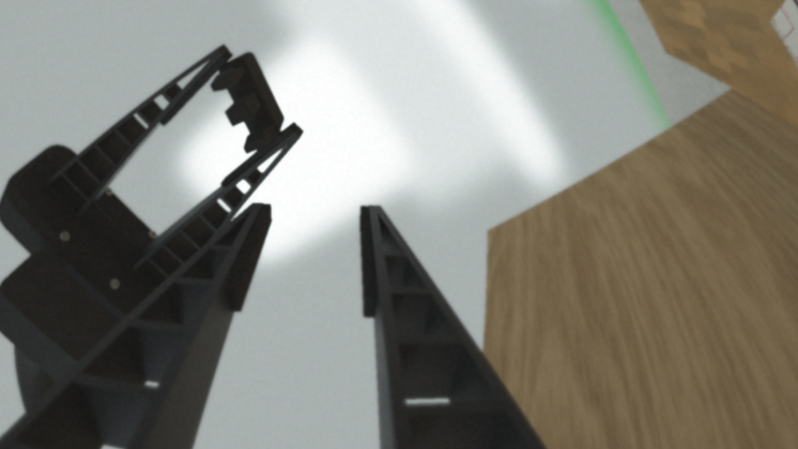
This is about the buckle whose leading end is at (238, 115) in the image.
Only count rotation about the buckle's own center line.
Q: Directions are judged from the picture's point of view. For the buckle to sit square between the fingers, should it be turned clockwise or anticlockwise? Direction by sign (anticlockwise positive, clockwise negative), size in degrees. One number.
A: 16.7
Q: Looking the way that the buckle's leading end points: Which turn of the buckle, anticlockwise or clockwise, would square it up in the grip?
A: Clockwise
